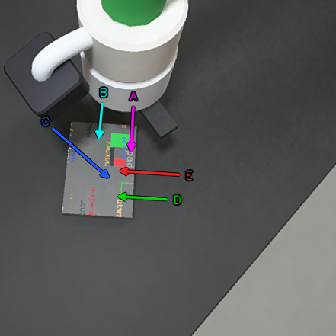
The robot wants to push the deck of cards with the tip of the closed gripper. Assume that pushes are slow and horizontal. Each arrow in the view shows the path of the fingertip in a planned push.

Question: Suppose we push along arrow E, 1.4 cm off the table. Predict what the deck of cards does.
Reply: It slides along with almost no turn.
